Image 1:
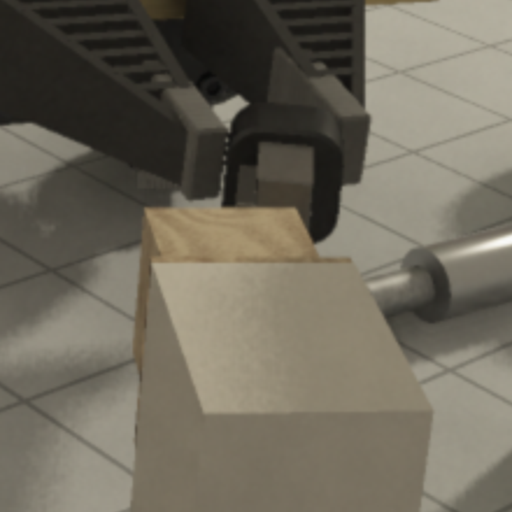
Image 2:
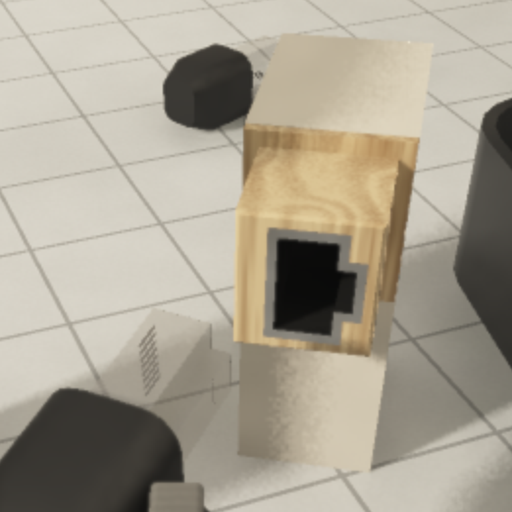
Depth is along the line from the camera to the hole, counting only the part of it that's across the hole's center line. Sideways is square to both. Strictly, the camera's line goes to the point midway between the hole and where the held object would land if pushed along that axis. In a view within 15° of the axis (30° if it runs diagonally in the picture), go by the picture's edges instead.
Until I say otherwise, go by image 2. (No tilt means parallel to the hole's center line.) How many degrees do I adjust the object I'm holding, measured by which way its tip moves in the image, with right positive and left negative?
-12°
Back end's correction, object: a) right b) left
a
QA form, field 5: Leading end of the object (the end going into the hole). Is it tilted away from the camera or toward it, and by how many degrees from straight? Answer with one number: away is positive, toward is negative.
-9°
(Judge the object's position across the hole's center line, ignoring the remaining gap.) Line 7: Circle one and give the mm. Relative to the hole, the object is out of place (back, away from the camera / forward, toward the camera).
Back, away from the camera, 3.3 mm
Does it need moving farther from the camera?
No.
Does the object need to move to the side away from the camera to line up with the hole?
No
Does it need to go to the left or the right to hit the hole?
right
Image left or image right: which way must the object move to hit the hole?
Image right
